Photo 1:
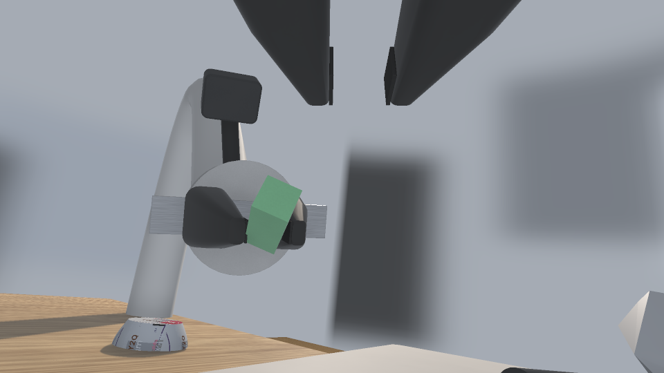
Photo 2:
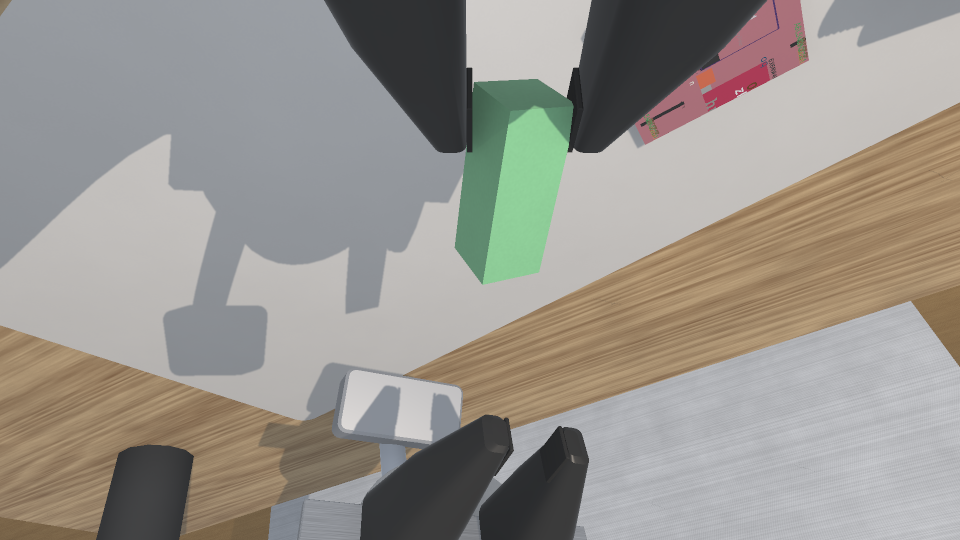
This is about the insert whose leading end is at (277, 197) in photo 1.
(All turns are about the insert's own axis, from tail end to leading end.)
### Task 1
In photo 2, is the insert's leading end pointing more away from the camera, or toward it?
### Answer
Away

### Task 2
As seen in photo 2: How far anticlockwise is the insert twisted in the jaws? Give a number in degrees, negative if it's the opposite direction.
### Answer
26
